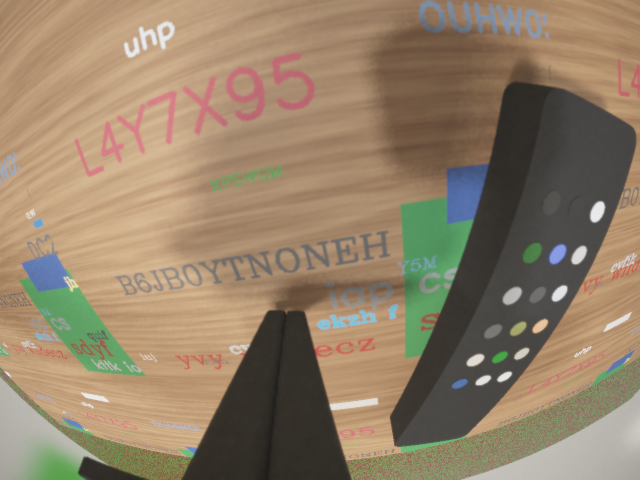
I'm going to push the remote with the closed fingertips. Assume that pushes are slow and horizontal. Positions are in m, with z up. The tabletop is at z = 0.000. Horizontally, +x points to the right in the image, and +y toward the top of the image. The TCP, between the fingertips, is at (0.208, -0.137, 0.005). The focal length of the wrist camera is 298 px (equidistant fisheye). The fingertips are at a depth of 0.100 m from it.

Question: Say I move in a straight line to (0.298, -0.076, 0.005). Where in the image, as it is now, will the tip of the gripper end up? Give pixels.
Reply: (565, 157)

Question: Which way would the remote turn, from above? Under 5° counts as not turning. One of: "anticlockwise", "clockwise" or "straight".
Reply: clockwise

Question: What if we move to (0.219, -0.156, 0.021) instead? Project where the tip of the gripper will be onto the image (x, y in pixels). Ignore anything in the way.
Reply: (319, 385)

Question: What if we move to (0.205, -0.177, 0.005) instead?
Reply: (287, 378)
